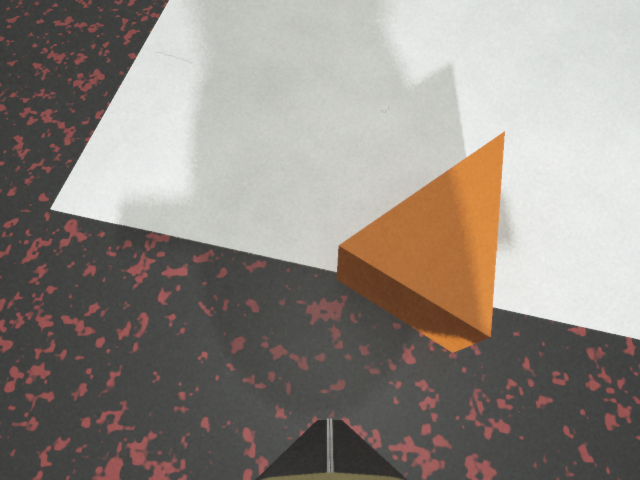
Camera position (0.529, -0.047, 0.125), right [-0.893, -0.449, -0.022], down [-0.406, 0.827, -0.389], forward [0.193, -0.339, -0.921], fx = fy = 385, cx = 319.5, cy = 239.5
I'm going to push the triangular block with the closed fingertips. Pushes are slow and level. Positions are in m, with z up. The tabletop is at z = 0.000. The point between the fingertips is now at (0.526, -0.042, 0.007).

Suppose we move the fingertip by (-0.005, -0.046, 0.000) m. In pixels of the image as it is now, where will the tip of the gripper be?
(407, 288)

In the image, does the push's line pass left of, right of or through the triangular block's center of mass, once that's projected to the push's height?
Through it

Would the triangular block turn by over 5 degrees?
No

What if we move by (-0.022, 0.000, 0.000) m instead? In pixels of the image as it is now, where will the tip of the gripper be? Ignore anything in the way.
(405, 468)
